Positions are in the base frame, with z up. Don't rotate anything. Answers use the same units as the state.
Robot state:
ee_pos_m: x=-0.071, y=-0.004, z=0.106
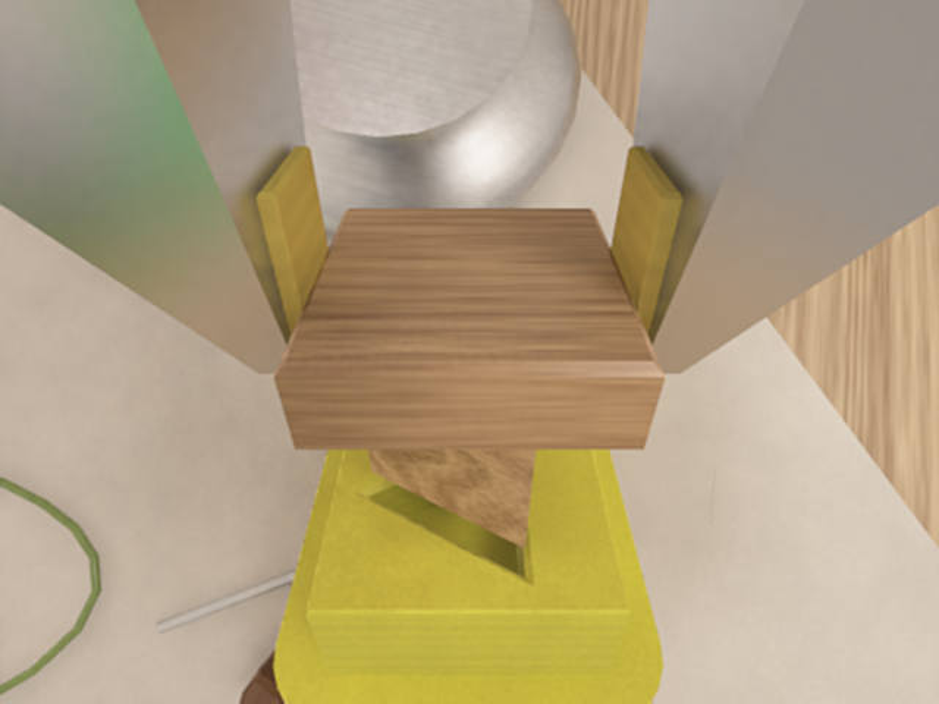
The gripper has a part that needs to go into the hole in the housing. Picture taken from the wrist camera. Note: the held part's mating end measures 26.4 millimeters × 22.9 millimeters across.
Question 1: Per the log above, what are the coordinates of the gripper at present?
x=-0.071, y=-0.004, z=0.106
